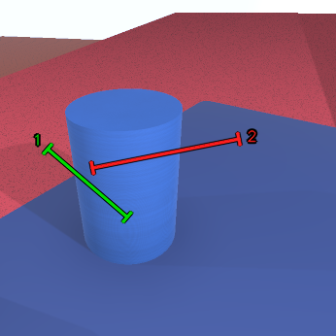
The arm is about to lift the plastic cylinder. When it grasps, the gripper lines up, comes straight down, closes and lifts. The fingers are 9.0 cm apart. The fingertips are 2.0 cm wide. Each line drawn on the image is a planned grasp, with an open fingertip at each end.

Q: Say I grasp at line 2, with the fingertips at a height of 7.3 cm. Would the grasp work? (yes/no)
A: no
